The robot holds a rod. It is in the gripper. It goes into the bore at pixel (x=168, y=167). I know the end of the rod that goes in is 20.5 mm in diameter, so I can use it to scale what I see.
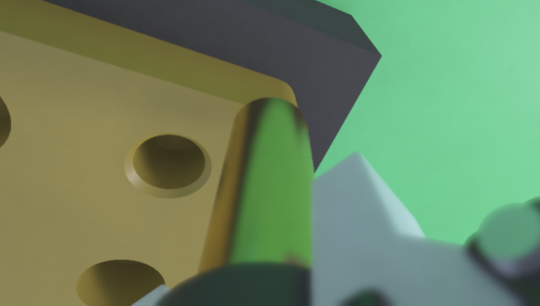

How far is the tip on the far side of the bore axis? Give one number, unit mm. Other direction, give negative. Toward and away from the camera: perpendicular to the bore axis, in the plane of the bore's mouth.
-20
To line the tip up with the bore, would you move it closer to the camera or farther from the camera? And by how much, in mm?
Farther, 20 mm
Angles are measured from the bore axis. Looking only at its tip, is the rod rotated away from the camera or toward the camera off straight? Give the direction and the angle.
Away from the camera, 7.1°
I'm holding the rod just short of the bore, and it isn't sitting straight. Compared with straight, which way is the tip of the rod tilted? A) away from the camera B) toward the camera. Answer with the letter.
A
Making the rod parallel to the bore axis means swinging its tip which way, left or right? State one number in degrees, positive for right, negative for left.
-6.5
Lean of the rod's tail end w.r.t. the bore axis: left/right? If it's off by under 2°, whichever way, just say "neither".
Left
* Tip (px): (270, 132)
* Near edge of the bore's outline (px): (168, 138)
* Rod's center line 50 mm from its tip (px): (263, 281)
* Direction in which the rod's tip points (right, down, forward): [-0.06, -0.35, 0.93]
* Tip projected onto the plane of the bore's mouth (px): (267, 112)
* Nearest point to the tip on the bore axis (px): (164, 189)
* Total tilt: 9.6°
